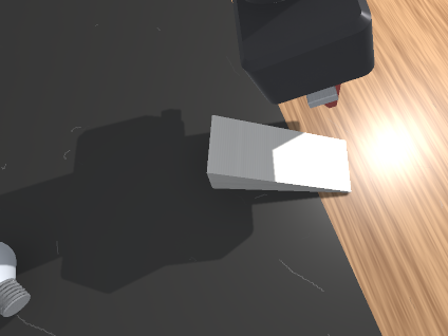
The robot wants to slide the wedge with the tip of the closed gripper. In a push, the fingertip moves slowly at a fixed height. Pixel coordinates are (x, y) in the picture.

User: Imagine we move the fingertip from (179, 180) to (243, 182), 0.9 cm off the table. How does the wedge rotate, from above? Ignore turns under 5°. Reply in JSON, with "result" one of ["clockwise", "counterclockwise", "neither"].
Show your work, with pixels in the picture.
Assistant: In the picture, it goes mostly right.
The center of mass is at (262, 157).
The push's line passes below the center of mass.
Pushing right, below the center of mass, turns it counterclockwise.
Answer: {"result": "counterclockwise"}
